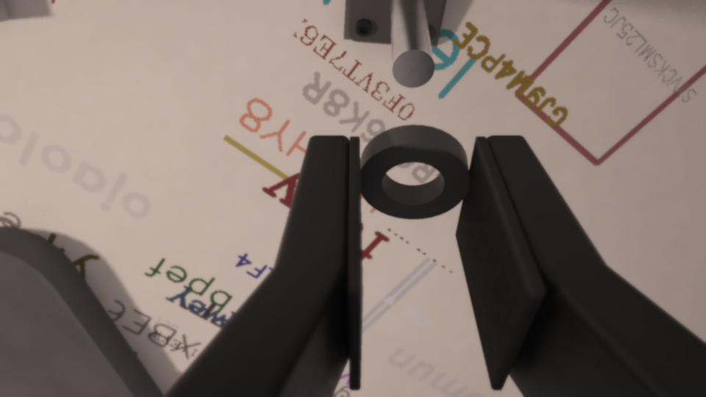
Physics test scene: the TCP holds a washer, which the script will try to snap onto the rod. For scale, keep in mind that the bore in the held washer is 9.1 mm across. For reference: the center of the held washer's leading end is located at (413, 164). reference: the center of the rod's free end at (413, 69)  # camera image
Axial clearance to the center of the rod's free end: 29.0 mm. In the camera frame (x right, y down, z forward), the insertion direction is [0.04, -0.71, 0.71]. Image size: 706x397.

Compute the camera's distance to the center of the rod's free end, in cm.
9.5 cm
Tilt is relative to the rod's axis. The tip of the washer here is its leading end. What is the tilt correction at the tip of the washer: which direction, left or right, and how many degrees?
Left, 3°
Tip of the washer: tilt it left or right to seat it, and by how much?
Left by 3°
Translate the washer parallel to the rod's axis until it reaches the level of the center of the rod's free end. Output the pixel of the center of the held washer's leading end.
(405, 69)
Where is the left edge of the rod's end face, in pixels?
(392, 72)
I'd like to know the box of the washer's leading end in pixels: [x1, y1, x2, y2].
[360, 123, 467, 199]
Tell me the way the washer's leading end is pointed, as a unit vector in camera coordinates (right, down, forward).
[0.09, -0.75, 0.66]
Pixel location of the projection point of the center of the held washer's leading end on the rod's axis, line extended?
(423, 165)
